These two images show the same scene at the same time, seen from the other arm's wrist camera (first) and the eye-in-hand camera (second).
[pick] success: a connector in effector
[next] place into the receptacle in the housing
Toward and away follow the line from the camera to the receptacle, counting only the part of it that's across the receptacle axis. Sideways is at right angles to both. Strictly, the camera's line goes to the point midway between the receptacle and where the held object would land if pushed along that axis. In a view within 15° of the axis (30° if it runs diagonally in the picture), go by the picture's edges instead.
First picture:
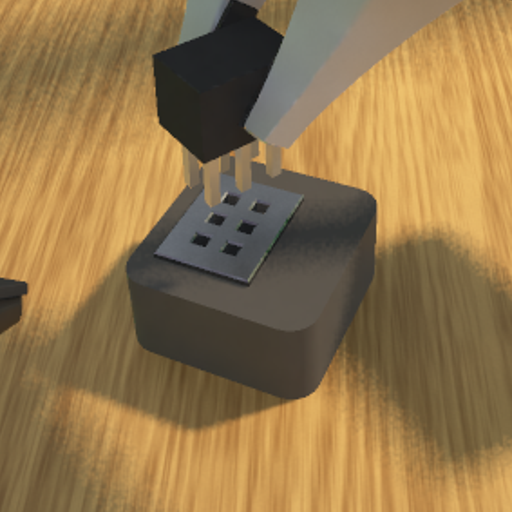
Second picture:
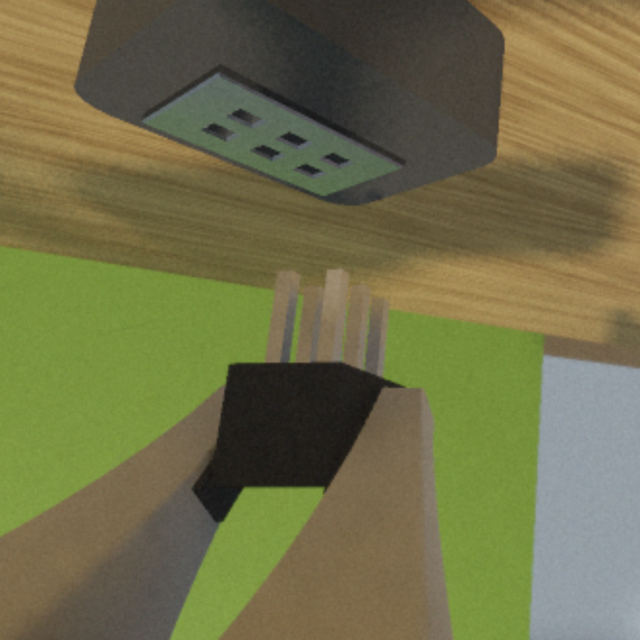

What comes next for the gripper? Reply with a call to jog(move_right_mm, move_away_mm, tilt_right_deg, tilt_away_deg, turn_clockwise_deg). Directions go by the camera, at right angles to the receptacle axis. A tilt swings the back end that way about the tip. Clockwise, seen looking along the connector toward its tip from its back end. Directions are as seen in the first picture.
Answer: jog(-1.1, 11.9, -1, 1, -29)

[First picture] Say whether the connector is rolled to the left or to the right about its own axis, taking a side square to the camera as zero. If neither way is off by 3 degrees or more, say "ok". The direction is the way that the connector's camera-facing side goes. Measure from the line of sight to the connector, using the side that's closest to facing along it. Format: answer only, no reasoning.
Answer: Right
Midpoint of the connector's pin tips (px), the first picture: (232, 177)
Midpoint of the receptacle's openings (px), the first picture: (231, 222)
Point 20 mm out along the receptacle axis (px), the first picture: (226, 156)
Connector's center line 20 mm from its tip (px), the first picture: (230, 102)
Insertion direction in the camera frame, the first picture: [0.05, 0.81, 0.58]
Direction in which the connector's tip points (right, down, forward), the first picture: [0.02, 0.81, 0.59]
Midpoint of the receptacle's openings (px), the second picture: (280, 147)
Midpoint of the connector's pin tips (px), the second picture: (338, 287)
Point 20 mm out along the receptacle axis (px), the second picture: (262, 258)
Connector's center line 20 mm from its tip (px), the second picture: (324, 406)
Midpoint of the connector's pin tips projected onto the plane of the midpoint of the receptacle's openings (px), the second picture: (354, 161)
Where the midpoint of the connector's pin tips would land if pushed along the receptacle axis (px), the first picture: (238, 256)

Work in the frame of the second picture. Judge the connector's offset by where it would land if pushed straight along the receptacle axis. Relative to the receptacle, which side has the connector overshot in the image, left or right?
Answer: Right

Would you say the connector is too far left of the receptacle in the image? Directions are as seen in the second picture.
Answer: No

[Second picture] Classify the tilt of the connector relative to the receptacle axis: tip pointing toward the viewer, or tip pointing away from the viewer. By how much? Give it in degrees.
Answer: 1 degree away
